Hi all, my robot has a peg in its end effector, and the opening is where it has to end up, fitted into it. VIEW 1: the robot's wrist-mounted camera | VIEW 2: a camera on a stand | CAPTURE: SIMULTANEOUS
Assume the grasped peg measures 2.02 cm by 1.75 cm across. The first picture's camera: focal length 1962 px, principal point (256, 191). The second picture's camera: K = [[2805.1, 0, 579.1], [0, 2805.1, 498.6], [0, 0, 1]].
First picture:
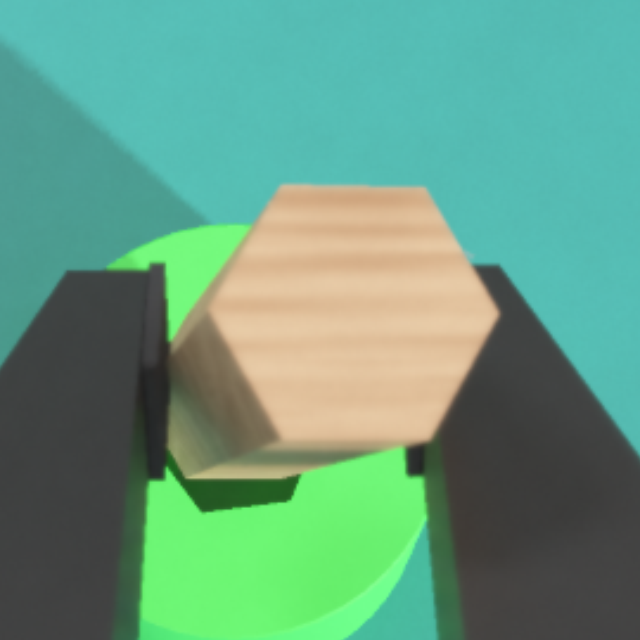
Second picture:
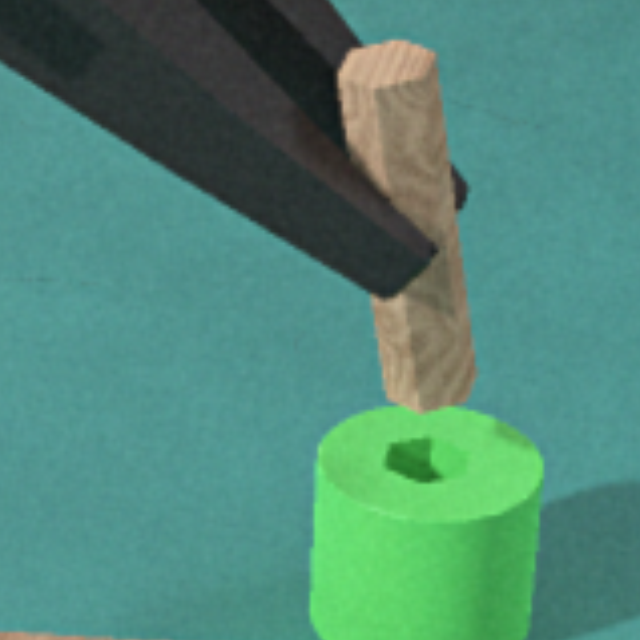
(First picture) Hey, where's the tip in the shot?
(233, 396)
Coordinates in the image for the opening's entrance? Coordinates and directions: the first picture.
(236, 431)
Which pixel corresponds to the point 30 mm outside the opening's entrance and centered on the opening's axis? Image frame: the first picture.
(230, 370)
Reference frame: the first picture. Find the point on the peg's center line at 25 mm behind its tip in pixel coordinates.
(261, 376)
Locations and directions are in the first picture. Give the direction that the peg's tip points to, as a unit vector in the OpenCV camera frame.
[-0.12, 0.18, 0.98]
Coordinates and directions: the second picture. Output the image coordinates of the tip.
(432, 387)
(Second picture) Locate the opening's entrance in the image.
(426, 459)
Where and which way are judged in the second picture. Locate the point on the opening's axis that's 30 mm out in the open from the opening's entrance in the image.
(435, 337)
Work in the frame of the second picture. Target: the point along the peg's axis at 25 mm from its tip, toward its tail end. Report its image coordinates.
(418, 288)
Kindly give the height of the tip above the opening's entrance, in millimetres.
18
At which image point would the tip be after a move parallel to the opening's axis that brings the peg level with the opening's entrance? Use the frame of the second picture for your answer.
(426, 459)
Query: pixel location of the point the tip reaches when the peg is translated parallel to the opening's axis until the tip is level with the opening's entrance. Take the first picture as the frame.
(236, 431)
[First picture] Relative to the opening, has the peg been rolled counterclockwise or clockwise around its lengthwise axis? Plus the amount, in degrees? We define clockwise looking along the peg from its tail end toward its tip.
7 degrees clockwise
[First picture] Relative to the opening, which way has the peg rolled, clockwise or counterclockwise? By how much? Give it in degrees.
7 degrees clockwise
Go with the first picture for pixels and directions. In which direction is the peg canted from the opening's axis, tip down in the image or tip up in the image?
up
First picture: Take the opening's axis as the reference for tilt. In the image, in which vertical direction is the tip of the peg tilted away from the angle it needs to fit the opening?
Up
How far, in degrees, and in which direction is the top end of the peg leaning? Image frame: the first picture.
7° to the right
